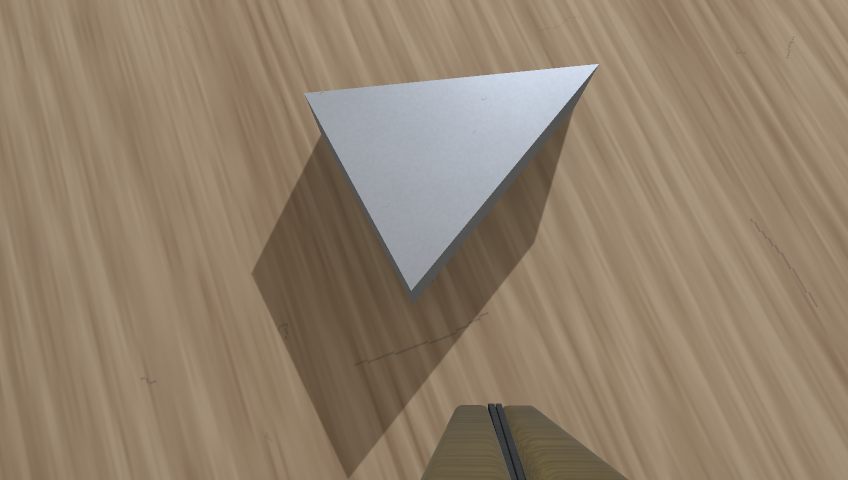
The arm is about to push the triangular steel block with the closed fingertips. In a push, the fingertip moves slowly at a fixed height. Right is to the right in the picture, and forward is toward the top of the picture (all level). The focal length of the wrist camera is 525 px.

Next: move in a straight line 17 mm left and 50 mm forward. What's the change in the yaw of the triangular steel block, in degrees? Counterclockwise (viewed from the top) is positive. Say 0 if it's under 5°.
-37
